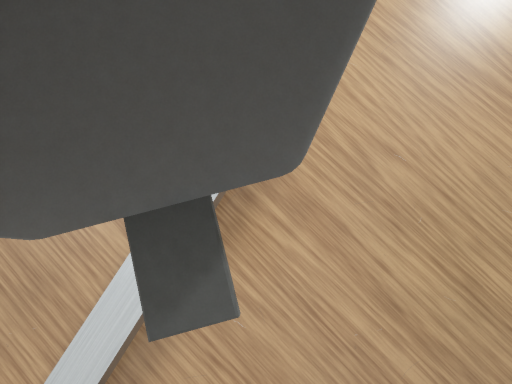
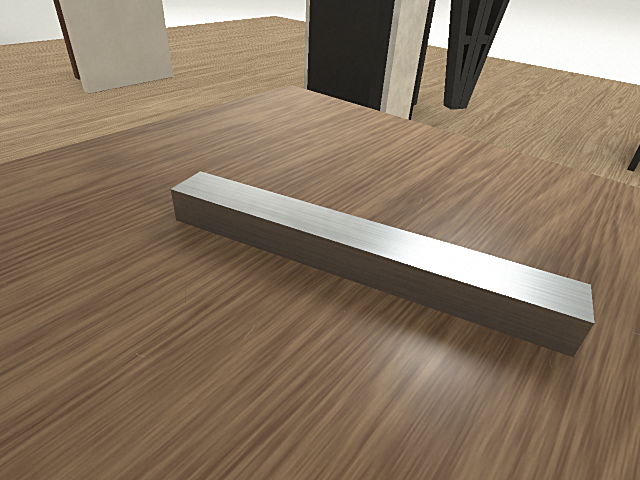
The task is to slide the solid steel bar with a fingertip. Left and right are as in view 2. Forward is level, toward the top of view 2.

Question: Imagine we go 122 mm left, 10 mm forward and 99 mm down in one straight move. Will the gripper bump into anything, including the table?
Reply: No
